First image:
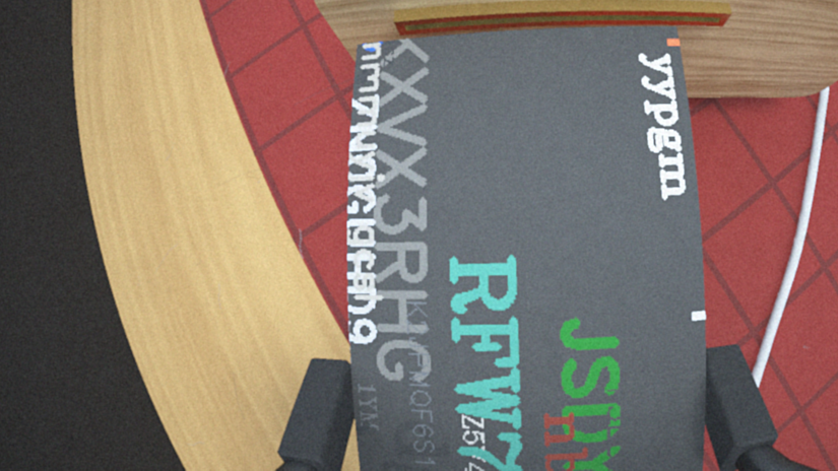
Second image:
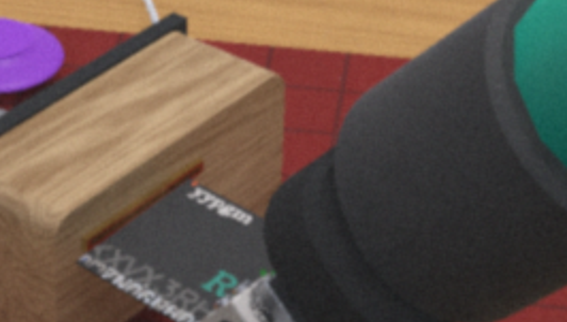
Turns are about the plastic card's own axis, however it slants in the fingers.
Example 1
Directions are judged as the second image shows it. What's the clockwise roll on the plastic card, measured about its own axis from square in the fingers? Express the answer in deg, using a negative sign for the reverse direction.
-3
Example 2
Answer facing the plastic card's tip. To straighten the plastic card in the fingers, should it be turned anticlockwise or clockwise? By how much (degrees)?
3 deg anticlockwise
